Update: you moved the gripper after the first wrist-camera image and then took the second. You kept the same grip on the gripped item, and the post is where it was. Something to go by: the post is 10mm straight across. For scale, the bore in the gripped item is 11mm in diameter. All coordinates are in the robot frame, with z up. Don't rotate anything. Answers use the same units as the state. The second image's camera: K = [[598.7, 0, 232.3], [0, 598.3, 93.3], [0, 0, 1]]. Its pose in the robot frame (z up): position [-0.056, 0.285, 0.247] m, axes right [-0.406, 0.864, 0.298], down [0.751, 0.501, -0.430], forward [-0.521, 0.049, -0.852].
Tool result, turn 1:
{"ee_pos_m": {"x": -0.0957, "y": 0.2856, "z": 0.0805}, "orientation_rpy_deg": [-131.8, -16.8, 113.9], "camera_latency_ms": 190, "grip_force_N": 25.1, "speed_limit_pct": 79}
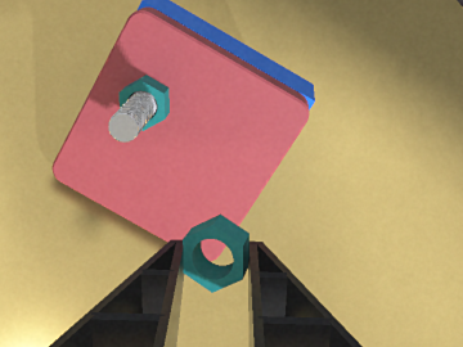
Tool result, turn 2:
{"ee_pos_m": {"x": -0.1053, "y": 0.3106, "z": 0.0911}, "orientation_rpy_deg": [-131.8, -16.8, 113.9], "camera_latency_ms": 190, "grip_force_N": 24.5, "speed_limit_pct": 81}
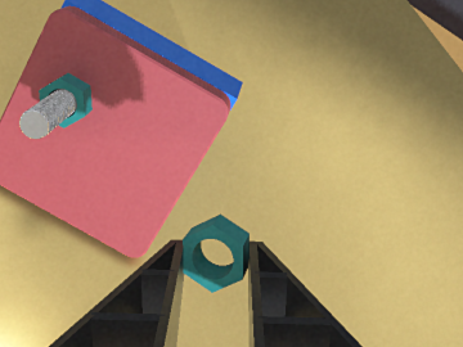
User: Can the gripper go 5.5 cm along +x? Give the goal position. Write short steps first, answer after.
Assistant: Now at {"x": -0.1053, "y": 0.3106, "z": 0.0911}
Move by {"x": 0.0550, "y": 0.0000, "z": 0.0000}
x: -0.1053 + 0.0550 = -0.0503
y: 0.3106 + 0.0000 = 0.3106
z: 0.0911 + 0.0000 = 0.0911
So: {"x": -0.0503, "y": 0.3106, "z": 0.0911}
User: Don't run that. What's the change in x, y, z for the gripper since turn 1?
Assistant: {"x": -0.0096, "y": 0.0250, "z": 0.0106}
